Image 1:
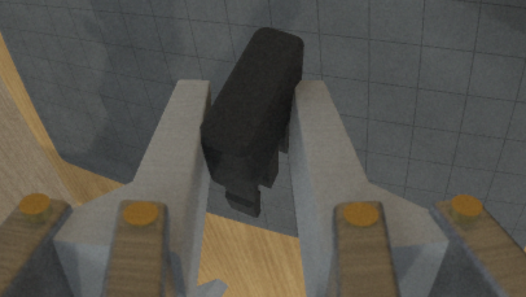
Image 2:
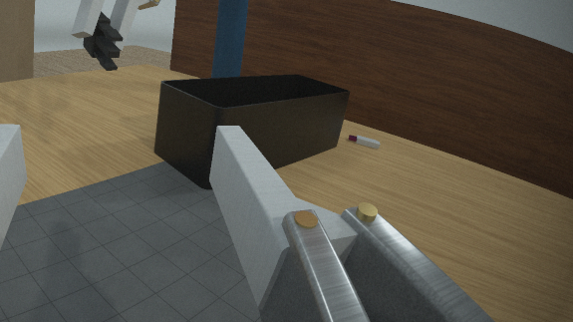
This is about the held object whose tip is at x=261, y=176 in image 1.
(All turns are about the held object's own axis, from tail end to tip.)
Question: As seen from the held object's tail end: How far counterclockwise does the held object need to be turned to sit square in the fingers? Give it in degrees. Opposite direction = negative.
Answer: 24
